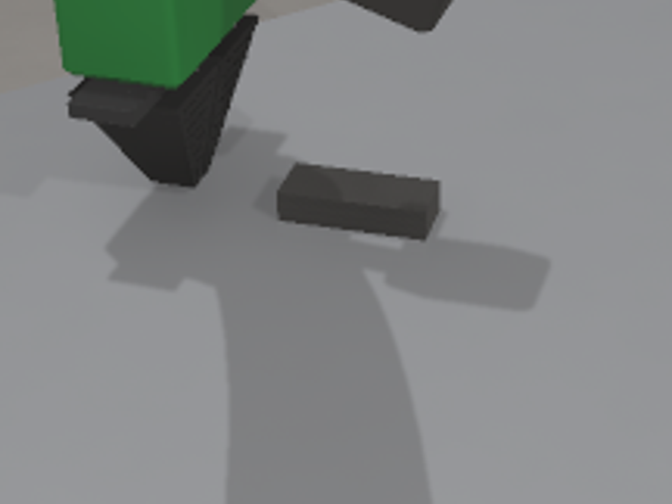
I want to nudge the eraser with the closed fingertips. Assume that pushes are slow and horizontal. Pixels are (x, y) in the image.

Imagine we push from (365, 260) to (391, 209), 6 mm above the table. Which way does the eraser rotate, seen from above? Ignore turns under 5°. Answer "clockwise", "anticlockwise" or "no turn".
anticlockwise
